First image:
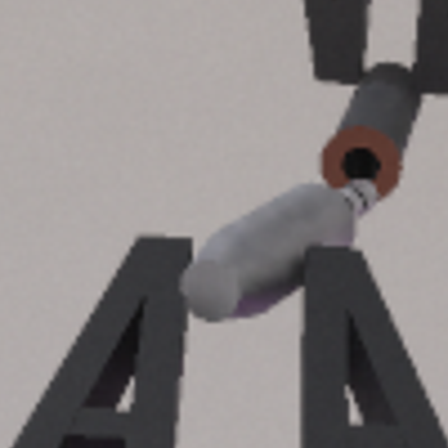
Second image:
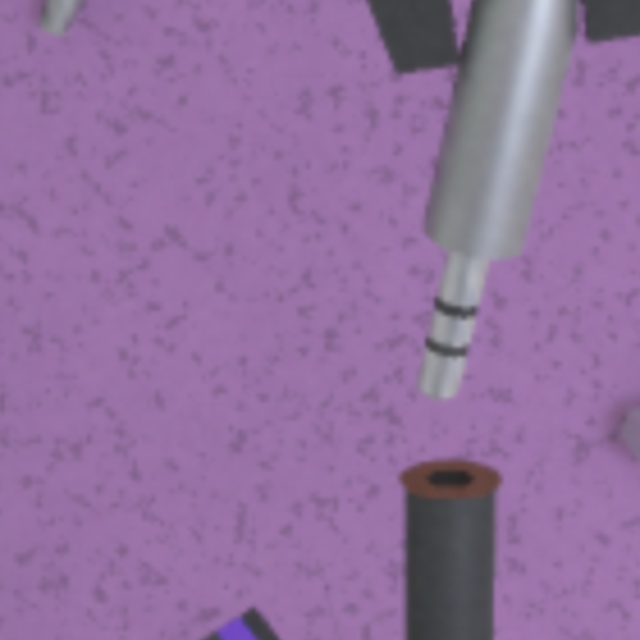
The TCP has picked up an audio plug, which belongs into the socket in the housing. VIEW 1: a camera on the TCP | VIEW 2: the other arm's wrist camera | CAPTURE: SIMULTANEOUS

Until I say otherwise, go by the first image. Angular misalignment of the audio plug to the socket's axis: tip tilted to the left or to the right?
Right

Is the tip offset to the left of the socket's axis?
No

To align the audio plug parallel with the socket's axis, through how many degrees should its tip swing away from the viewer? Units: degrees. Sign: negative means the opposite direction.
-3
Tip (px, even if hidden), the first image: (362, 194)
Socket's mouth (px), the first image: (360, 165)
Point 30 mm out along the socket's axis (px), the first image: (315, 276)
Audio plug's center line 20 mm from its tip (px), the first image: (292, 239)
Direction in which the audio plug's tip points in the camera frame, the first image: [0.37, -0.13, 0.92]
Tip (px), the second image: (435, 392)
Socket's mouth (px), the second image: (450, 479)
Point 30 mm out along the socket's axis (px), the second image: (453, 120)
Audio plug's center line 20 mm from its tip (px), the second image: (489, 165)
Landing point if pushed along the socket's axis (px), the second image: (435, 477)
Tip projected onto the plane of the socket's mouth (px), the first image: (372, 169)

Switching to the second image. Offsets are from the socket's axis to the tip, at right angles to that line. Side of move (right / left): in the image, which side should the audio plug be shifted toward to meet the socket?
Right

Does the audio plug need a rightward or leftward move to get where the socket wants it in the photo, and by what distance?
Rightward, 1.2 mm
